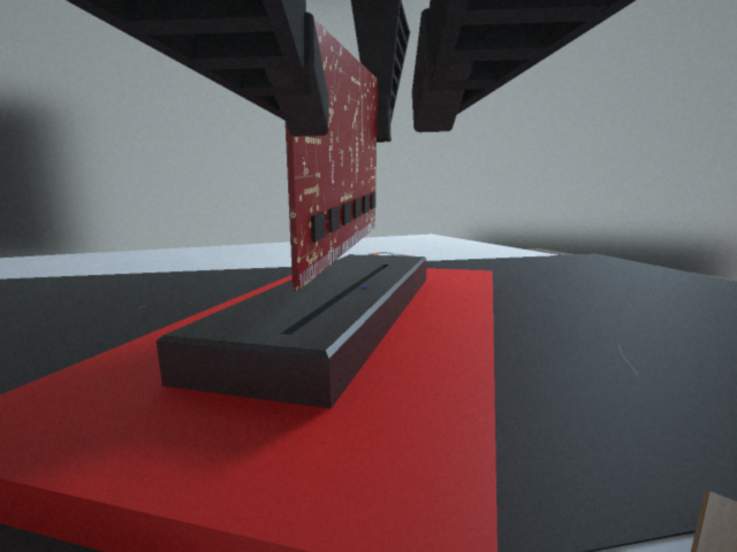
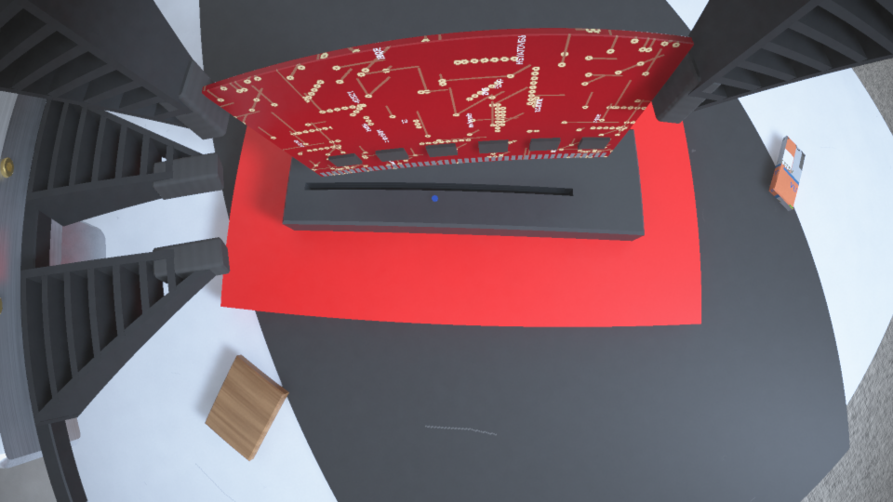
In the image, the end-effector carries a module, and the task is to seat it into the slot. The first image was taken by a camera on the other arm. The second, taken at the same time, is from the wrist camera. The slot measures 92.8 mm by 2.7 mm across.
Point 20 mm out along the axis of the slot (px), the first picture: (351, 226)
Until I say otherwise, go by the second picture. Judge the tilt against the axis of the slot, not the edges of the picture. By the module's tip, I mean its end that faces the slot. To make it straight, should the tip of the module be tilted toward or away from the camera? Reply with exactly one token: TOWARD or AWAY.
TOWARD
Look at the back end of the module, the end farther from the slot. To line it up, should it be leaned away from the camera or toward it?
Away
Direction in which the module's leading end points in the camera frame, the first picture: [-0.02, 0.95, 0.30]
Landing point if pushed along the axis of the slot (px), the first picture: (347, 281)
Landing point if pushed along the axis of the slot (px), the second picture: (461, 173)
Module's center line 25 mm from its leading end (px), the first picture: (346, 175)
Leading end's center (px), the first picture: (346, 250)
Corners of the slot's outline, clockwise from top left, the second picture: (308, 182), (569, 188), (569, 195), (307, 190)
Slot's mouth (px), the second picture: (435, 186)
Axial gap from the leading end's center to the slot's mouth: 11 mm
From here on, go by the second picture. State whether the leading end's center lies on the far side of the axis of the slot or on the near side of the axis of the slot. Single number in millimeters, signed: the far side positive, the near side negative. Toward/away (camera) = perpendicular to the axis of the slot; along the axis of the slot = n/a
4
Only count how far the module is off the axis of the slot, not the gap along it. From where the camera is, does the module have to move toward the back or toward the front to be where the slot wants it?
front
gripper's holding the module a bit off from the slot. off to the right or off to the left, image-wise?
to the right
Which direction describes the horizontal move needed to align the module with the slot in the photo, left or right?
Left
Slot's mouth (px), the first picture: (352, 287)
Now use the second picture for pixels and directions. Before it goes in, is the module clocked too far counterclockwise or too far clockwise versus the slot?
counterclockwise
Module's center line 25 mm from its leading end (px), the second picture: (452, 127)
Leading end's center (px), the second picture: (461, 160)
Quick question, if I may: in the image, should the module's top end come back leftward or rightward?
It should come back 5° rightward.
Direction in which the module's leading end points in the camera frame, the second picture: [0.12, 0.11, 0.99]
